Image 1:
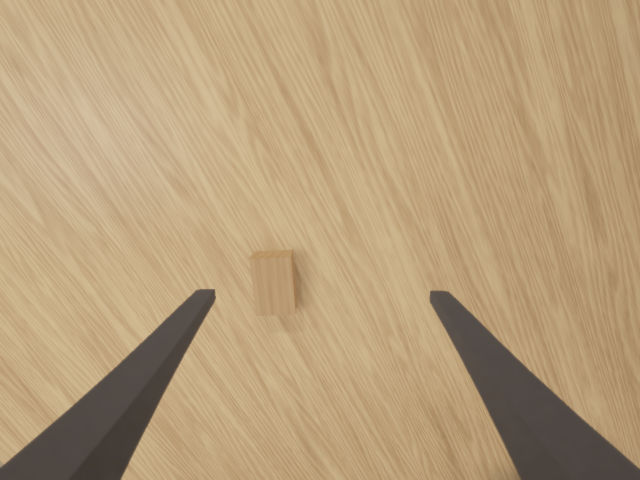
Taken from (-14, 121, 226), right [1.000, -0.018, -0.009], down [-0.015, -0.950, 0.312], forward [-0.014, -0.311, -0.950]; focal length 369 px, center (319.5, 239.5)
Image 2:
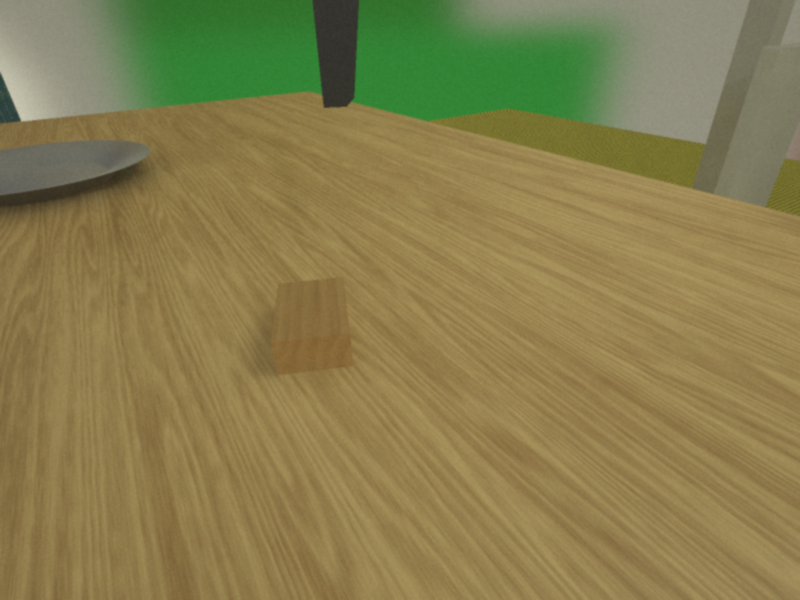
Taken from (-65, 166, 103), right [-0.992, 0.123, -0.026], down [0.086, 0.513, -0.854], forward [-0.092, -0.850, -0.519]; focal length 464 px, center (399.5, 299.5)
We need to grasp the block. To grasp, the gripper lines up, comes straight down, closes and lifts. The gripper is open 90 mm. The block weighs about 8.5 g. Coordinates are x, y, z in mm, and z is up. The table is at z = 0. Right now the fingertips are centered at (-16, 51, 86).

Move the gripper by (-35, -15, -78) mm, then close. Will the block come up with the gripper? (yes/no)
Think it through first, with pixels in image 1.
Open fingertips: (197, 260) and (339, 261)
Their height above the table: 8 mm
Way in: clear.
The fingers overlap it by 6 mm from their tips.
Width at the pads: 25 mm
Once gripped, the pads press on it about 5° from head-on.
Weight: about 8.5 g
Center of mass: (274, 282), 16 mm horizontally from the middle of where it's gripped
The pads can hold that.
Answer: yes
